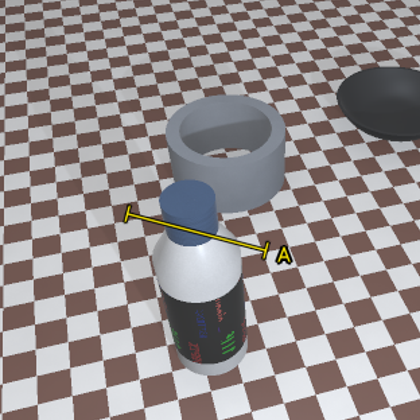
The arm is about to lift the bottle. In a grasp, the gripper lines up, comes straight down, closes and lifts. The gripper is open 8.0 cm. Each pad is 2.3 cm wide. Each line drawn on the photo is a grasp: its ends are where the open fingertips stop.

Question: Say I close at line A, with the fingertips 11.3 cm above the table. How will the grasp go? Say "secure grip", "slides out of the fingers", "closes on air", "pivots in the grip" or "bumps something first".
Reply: secure grip
